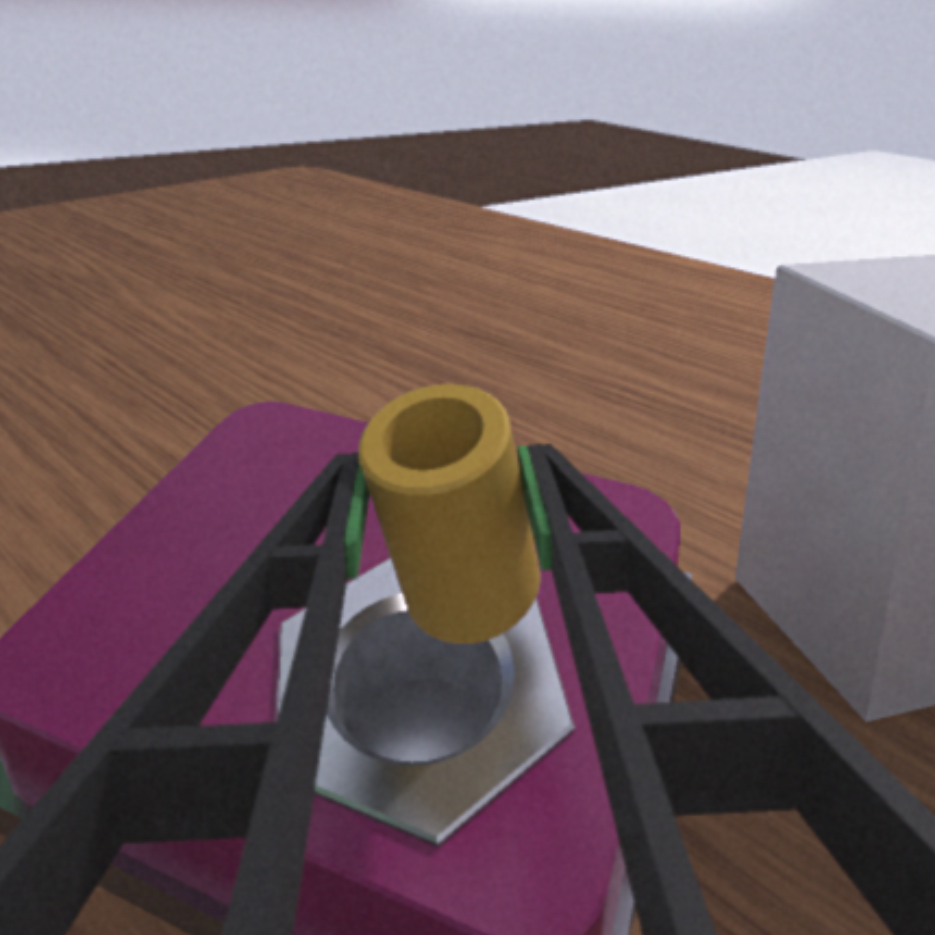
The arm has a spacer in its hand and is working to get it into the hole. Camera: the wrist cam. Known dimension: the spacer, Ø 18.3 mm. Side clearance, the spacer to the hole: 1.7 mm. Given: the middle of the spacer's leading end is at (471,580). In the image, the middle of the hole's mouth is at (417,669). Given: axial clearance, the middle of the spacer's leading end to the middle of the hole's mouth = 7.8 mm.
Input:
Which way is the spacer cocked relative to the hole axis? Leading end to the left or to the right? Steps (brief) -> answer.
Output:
Leading end at (471,580)
20 mm back along its center line: (442,469)
If it were straight, that would be at (467,458)
The difference has a component of 25.5 px to the left
At about 8.2 px/mm, that's 25.5 / 8.2 = 3.1 mm
Its tail end leans asin(3.1 / 20) = 9° that way, so its leading end points to the right
Answer: right
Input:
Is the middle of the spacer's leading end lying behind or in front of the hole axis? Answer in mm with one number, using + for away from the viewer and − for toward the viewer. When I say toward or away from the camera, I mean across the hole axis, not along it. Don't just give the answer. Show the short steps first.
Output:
Leading end at (471,580), hole at (417,669)
Gap along the axis ≈ 7.8 mm
Pushed straight in, it lands at (472,622)
Its miss has a component of 43.5 px away from the viewer
Scale that way ≈ 6.55 px/mm
Offset = 43.5 / 6.55 = 6.6 mm
Answer: 6.6
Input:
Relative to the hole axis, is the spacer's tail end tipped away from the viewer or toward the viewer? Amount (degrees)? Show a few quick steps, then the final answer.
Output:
If it were straight, the spacer would be seen about 43° from end-on
It's seen about 40° from end-on
Its tail end leans 43 - 40 = 3° toward the viewer, so its leading end points away from the viewer
Answer: 3° toward
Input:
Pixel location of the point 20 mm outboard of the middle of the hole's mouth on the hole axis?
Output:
(408,551)
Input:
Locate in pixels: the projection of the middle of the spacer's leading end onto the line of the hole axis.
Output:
(414,625)
